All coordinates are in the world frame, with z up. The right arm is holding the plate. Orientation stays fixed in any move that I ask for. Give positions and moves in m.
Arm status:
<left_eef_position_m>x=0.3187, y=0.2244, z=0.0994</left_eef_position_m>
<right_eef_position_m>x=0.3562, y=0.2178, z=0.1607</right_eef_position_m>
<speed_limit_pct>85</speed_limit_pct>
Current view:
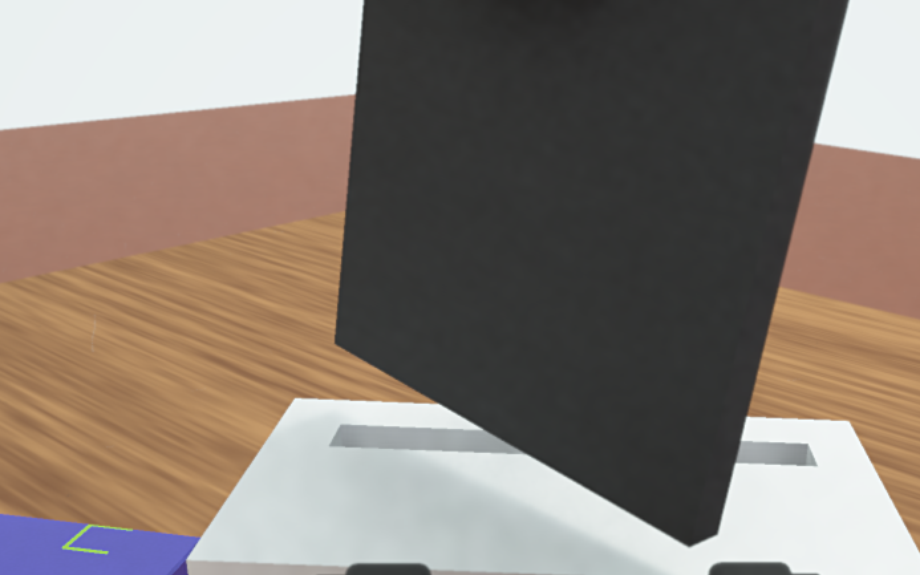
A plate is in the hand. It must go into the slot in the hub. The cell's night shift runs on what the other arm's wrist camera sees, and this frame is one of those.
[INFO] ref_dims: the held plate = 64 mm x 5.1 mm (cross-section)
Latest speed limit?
85%
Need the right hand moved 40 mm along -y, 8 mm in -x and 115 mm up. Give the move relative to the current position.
x=-0.0080, y=-0.0400, z=0.1150
